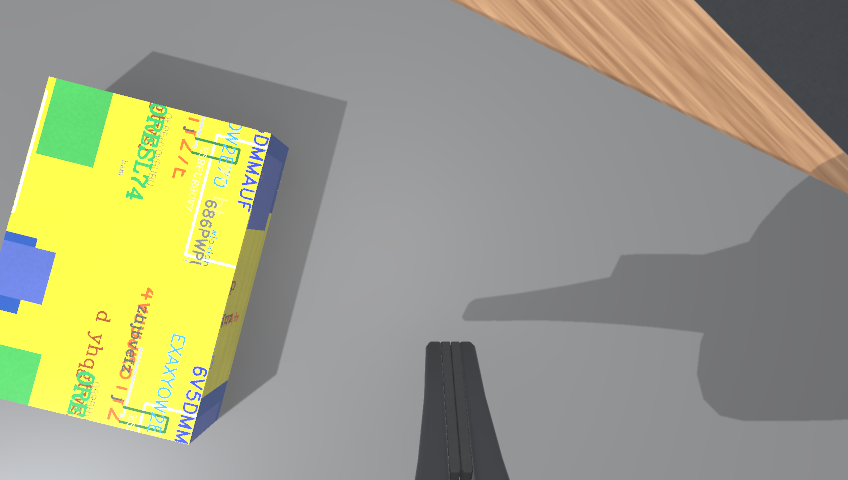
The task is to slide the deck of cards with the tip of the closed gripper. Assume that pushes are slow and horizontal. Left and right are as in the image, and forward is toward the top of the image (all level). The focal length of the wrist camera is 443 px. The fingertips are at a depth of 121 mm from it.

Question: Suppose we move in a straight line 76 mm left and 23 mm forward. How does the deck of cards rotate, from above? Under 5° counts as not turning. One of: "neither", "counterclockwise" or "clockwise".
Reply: neither
